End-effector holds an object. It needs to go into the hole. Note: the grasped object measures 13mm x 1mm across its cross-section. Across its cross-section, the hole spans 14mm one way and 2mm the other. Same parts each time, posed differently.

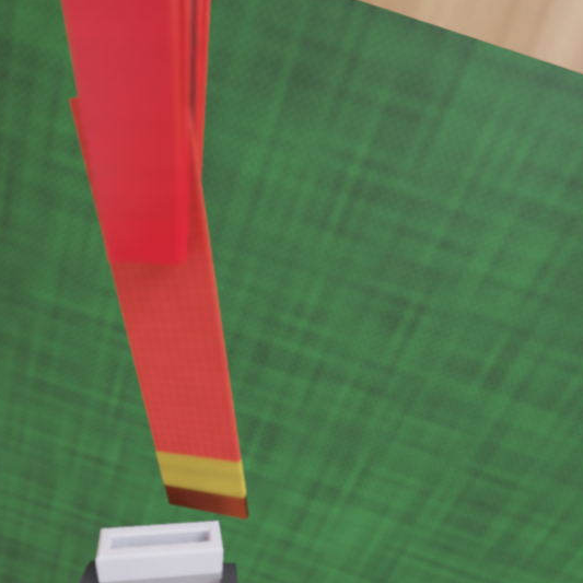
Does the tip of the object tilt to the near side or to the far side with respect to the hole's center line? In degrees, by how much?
4° to the near side

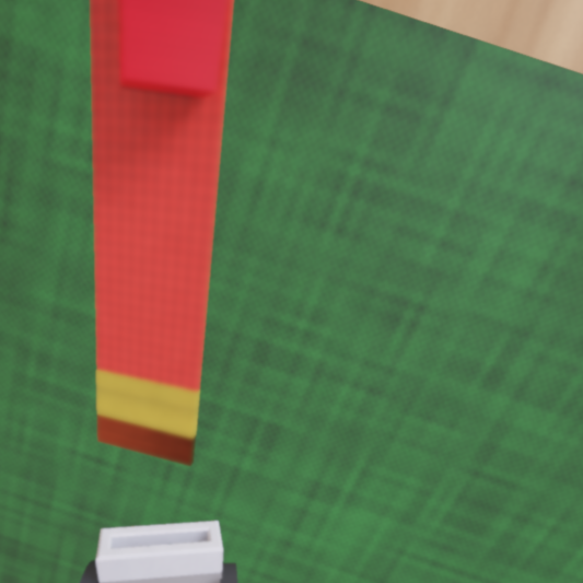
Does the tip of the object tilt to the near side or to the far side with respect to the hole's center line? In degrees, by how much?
5° to the near side

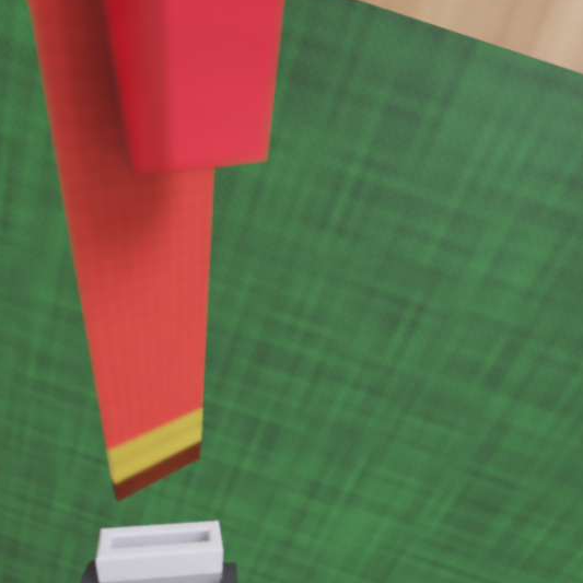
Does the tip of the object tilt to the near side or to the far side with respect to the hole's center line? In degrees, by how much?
11° to the far side

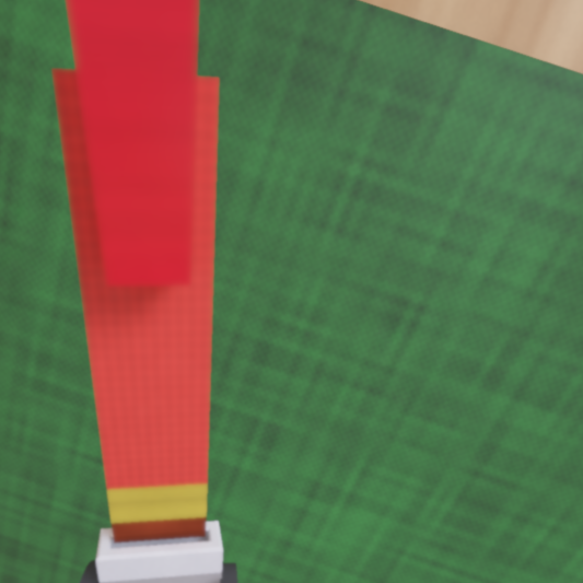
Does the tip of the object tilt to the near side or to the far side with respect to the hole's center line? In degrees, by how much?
0°

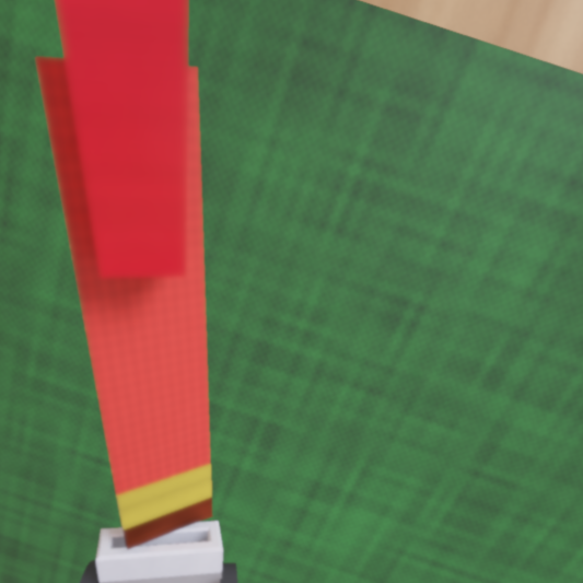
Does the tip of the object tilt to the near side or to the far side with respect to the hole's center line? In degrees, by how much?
0°

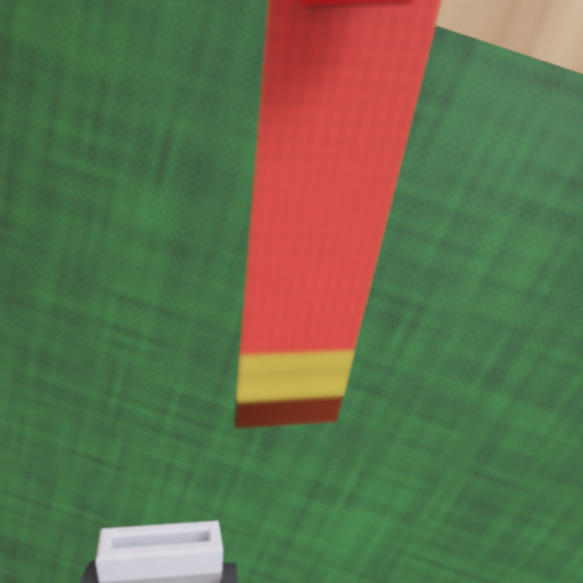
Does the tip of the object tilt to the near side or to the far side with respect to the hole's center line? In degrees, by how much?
4° to the far side
